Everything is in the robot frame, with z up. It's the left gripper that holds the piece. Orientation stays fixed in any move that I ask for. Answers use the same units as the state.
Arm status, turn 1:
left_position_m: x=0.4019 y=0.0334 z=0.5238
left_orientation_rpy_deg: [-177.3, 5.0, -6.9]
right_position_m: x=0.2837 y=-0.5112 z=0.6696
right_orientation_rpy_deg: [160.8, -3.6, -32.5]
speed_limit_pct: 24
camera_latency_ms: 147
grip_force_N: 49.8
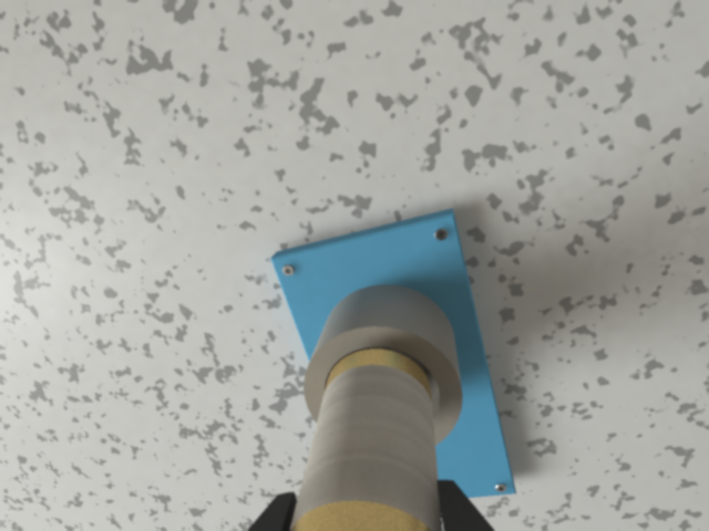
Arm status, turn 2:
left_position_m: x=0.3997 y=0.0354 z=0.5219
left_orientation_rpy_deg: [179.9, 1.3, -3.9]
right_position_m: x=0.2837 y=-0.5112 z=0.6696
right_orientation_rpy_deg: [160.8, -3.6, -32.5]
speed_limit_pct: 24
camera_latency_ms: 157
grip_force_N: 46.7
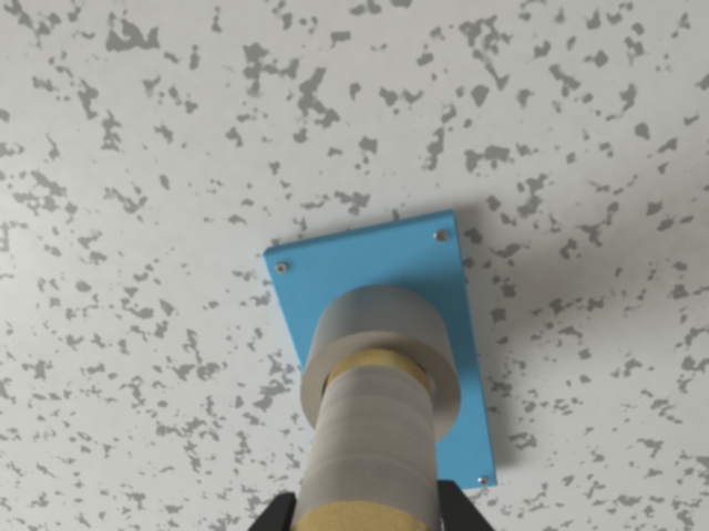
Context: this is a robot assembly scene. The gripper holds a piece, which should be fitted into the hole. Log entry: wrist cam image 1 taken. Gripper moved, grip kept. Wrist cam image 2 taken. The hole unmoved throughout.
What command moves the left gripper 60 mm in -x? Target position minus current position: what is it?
x=-0.0600 y=0.0000 z=0.0000

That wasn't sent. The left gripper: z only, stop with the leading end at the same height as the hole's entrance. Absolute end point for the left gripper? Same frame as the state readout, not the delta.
x=0.3997 y=0.0354 z=0.5212
